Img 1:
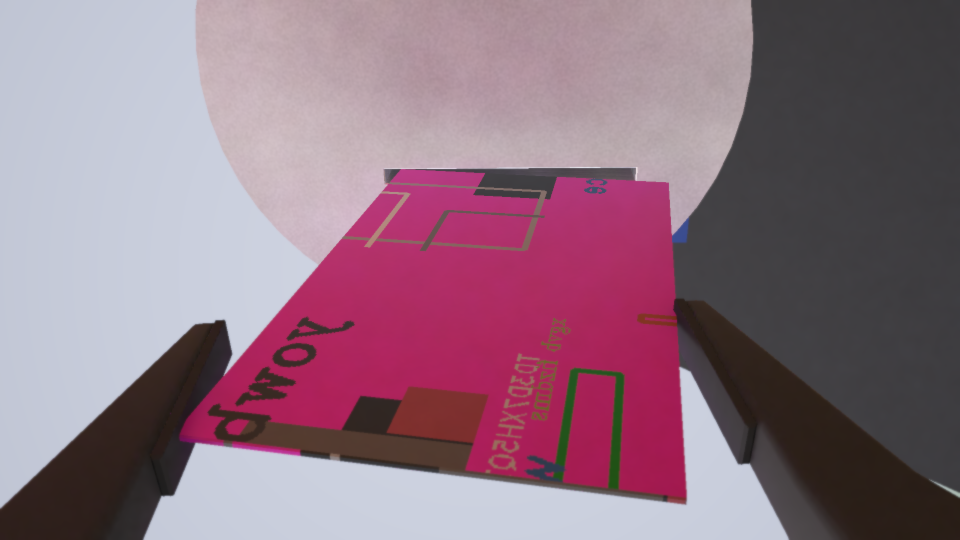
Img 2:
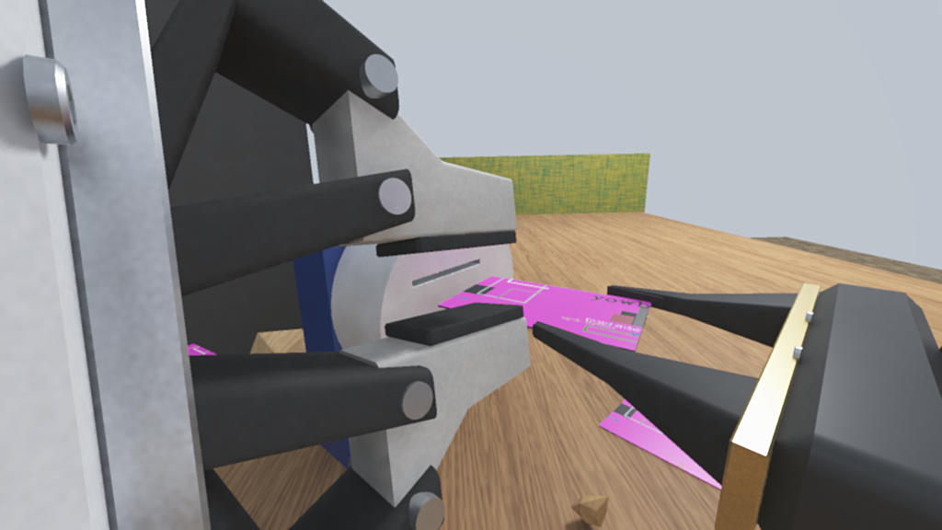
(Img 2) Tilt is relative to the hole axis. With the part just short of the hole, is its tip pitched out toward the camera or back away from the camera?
Out toward the camera
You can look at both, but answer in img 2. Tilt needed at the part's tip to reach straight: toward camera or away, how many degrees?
Away, 8°
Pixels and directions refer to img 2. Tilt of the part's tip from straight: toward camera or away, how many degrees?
Toward, 8°
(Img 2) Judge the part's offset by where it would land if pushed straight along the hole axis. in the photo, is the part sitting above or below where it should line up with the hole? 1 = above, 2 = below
2
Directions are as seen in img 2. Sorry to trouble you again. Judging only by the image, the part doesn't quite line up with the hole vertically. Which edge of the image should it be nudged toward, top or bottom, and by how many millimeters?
Top, 7 mm
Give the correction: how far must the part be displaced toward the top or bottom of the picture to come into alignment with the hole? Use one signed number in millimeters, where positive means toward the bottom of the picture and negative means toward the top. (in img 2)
-7 mm
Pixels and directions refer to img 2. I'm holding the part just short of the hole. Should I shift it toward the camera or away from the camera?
I should shift it away from the camera.
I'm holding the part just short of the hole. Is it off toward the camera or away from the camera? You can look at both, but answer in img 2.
It's off toward the camera.
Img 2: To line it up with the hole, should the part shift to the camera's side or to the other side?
the other side
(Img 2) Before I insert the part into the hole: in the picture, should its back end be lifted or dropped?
Dropped
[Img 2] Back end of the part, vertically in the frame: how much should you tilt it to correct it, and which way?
3°, down
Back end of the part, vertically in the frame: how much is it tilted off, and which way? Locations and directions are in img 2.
3°, up
